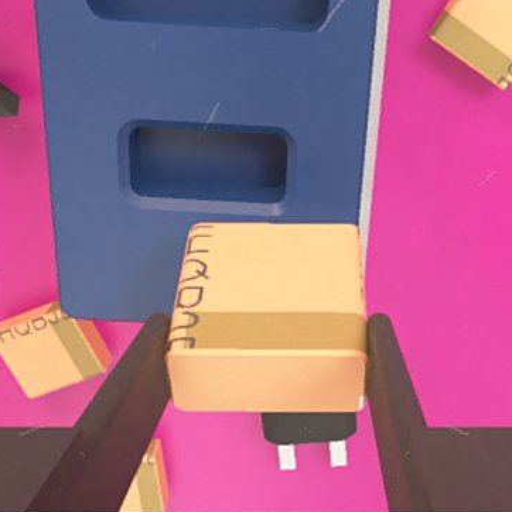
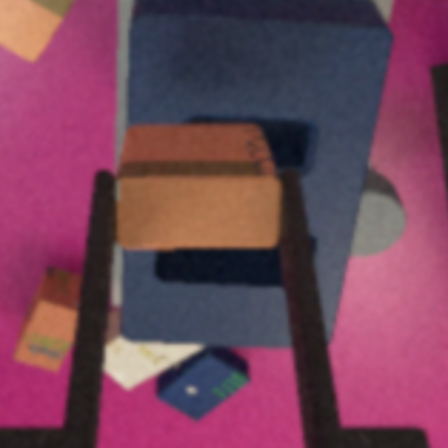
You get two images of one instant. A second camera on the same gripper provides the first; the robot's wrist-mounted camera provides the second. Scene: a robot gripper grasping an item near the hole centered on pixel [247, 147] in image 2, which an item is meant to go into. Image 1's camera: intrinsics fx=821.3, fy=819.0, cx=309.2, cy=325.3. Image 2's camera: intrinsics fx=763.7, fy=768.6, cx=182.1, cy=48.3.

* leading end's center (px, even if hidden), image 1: (276, 252)
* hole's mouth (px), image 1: (207, 168)
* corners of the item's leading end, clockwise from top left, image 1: (192, 224), (358, 225), (355, 279), (198, 278)
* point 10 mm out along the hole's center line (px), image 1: (201, 182)
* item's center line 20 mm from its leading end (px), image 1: (271, 322)
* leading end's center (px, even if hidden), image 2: (193, 153)
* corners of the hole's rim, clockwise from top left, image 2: (187, 120), (313, 126), (305, 173), (184, 167)
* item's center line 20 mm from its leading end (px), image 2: (195, 185)
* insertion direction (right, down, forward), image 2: [0.00, -0.46, 0.89]
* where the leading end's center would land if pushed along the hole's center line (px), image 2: (192, 110)
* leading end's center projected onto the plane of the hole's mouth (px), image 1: (279, 220)
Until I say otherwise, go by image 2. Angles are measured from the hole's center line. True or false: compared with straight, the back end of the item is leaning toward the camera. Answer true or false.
true
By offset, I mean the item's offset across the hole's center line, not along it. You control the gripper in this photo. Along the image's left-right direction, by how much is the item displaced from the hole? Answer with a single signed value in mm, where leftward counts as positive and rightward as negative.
+14 mm
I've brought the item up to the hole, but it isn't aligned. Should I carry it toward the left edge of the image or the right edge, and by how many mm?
The right edge, 14 mm
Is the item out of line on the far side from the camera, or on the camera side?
On the camera side, 12 mm.
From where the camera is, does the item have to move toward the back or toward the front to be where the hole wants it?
back
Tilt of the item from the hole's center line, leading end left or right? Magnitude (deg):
2° left
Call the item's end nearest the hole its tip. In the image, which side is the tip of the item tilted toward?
Left
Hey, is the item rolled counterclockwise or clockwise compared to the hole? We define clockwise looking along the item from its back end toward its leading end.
counterclockwise
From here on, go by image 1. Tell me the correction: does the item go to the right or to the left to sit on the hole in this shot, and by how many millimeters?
To the left, 17 millimeters
